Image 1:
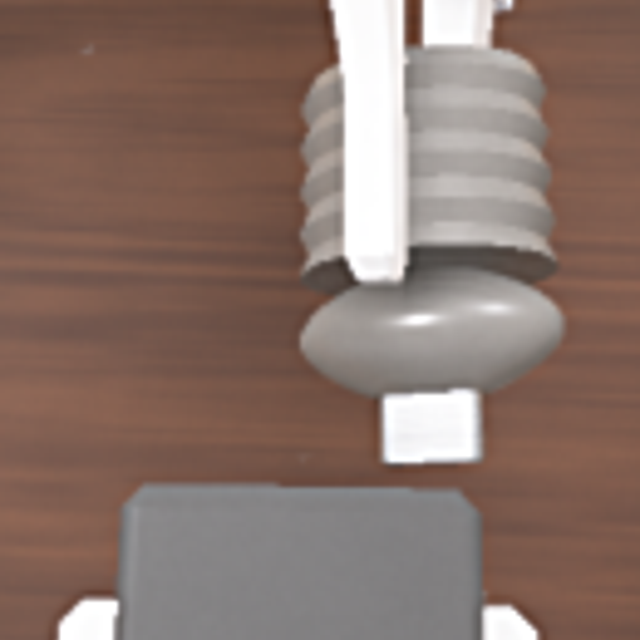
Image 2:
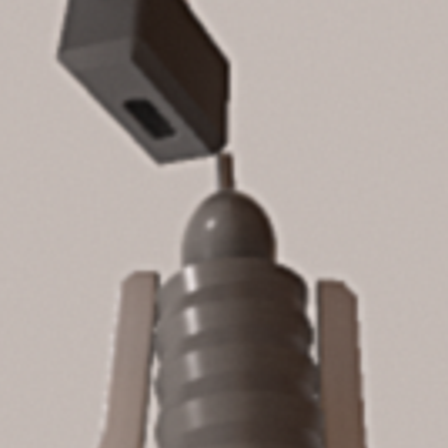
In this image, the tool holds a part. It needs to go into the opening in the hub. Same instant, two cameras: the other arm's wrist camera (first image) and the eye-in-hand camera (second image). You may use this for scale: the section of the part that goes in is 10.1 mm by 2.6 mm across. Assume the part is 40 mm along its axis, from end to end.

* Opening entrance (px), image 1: (311,488)
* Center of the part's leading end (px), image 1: (432,463)
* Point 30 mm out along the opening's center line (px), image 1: (315,170)
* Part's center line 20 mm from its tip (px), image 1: (426,262)
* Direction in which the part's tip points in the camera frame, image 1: [-0.01, 0.90, -0.43]
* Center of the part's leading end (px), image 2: (223,169)
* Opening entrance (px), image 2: (150,120)
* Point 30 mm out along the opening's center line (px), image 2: (125,353)
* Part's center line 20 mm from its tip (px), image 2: (232,313)
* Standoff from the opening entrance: 2.7 mm
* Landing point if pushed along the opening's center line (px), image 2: (224,151)
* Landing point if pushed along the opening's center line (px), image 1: (433,491)
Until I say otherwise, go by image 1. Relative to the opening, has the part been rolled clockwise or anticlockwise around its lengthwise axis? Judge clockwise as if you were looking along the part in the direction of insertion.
Clockwise
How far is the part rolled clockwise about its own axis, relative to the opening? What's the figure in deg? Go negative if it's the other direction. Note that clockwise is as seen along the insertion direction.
+23
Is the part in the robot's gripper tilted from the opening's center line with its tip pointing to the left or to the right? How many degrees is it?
1° right
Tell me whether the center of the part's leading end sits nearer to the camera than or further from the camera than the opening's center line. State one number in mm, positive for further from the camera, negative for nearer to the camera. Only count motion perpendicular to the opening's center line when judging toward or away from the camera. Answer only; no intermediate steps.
+7.1
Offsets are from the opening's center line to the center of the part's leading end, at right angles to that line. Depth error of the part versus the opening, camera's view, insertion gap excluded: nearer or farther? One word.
farther
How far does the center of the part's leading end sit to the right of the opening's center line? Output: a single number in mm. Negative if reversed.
+11.4
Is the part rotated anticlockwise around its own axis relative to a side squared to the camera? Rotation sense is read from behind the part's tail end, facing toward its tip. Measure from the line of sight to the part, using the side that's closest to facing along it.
No
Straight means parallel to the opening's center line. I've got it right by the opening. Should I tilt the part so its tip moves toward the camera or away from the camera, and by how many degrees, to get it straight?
Tip away from the camera, 6°
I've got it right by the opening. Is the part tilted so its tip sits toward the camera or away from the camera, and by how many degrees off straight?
Tip toward the camera, 6°
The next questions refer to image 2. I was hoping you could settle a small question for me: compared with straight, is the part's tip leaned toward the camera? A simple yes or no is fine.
No
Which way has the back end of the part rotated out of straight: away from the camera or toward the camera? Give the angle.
Toward the camera, 3°
